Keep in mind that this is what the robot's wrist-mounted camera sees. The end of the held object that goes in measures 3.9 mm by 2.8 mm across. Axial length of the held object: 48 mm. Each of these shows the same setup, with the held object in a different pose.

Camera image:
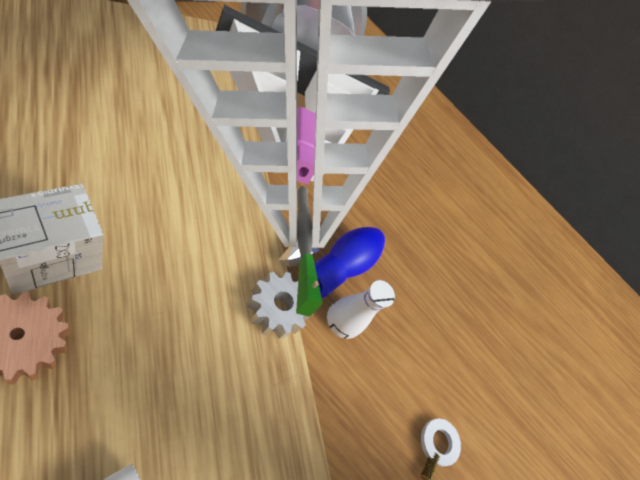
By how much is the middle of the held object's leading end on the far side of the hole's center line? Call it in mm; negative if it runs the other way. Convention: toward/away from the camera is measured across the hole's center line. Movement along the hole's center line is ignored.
1.0

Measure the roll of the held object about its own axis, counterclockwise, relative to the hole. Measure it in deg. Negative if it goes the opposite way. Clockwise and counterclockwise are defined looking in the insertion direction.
-3

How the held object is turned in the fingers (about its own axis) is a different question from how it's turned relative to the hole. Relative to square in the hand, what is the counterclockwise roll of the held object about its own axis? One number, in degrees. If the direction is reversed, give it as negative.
-28

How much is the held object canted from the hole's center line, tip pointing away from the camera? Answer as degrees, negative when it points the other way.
-2

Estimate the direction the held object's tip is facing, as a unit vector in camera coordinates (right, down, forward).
[-0.07, -0.75, 0.66]

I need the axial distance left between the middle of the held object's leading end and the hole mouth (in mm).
8.6 mm

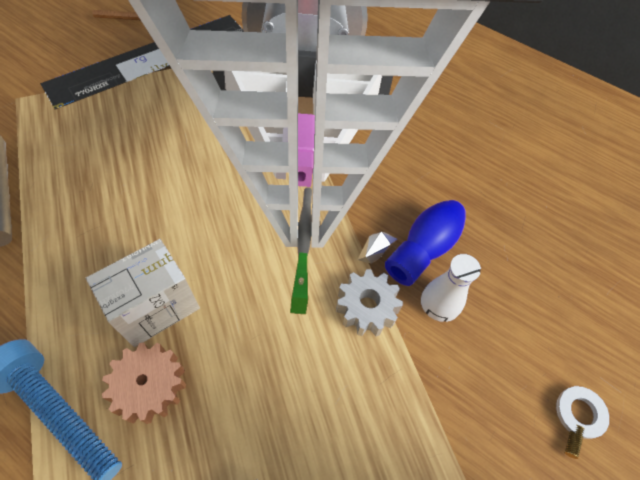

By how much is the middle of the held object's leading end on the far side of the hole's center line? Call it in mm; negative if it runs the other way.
0.2

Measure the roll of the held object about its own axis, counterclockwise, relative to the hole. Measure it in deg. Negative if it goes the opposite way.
-1

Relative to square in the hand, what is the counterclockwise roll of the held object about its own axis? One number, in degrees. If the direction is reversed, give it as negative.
-4

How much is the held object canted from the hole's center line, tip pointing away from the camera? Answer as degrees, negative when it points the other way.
0

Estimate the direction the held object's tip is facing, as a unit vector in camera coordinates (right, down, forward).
[0.03, -0.72, 0.69]

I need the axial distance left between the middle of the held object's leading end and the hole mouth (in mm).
7.9 mm

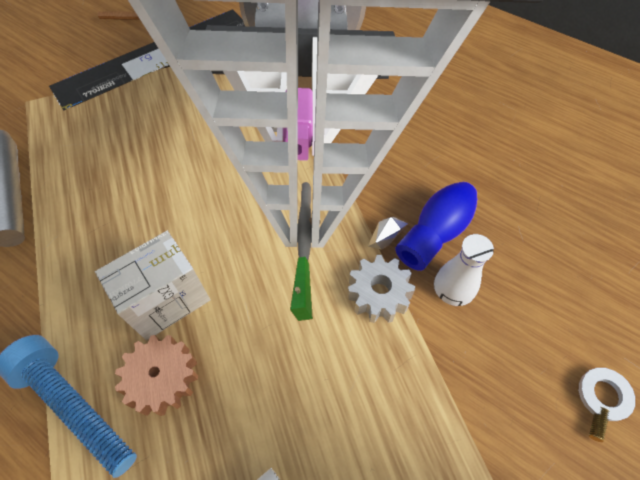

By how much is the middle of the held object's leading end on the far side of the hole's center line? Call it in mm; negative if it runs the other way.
6.2

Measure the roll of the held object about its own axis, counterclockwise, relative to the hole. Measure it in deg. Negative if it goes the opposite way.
18

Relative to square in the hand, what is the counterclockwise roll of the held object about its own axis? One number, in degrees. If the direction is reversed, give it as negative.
18

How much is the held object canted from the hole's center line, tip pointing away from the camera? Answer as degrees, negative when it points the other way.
-8

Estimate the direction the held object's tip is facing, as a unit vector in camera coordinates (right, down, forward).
[0.01, -0.81, 0.59]

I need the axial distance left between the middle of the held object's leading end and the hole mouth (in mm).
11.7 mm
